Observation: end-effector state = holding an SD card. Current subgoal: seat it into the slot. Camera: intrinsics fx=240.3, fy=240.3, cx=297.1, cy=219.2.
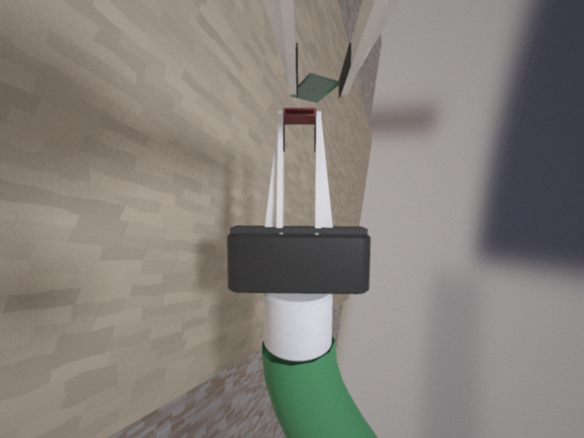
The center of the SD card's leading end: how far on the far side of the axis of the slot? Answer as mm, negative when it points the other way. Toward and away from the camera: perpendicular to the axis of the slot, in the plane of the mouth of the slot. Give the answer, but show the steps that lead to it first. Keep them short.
Leading end at (304, 98), slot at (299, 111)
Gap along the axis ≈ 25.3 mm
Pushed straight in, it lands at (303, 111)
Its miss has a component of 0.1 px away from the camera
Scale that way ≈ 1.12 px/mm
Offset = 0.1 / 1.12 = 0.1 mm
=> 0.1
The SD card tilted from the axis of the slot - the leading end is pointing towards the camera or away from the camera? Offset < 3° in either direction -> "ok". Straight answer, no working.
ok
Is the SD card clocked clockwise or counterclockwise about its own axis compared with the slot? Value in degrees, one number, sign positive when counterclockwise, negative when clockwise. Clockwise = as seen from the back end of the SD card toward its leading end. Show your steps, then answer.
Across its leading end, its midline runs from (290, 95) to (316, 101)
Matched to the slot, that would run from (290, 95) to (316, 101)
So it's rolled about 0°
=> 0
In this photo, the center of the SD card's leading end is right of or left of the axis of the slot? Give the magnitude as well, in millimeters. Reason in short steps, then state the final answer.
Leading end at (304, 98), slot at (299, 111)
Gap along the axis ≈ 25.3 mm
Pushed straight in, it lands at (303, 111)
Its miss has a component of 3.8 px right
Scale that way ≈ 1.1 px/mm
Offset = 3.8 / 1.1 = 3.5 mm
=> 3.5 mm right
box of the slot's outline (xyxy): [285, 109, 313, 114]
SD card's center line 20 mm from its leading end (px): (316, 86)
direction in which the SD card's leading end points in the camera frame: [-0.43, -0.02, 0.90]
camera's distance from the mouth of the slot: 23.9 cm
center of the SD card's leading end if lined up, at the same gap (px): (299, 98)
